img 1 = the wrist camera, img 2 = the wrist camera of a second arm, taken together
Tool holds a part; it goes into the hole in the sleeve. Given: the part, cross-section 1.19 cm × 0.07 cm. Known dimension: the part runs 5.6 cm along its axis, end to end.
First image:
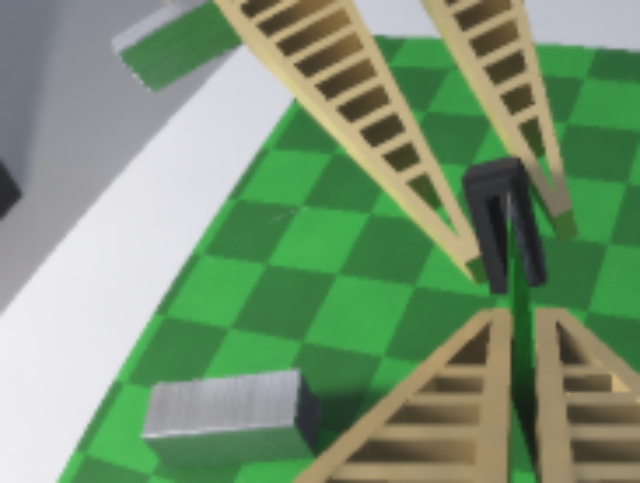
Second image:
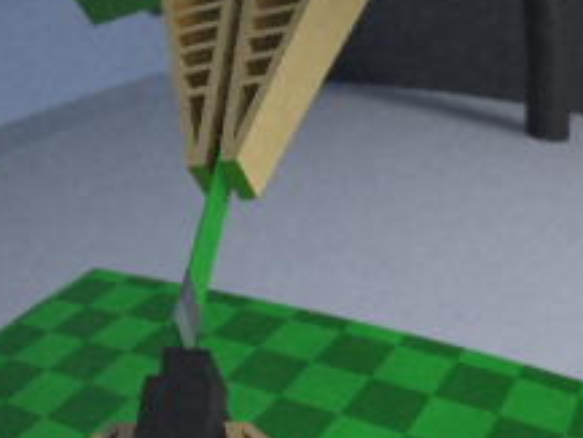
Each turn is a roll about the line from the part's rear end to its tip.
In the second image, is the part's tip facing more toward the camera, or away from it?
Toward
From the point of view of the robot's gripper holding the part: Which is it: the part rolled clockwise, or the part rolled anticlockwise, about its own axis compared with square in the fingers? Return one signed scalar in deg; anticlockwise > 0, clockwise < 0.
13
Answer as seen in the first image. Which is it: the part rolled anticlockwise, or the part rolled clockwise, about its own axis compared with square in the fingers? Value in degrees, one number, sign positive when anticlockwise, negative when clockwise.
13
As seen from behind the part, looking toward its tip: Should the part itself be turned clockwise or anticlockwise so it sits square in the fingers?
Clockwise
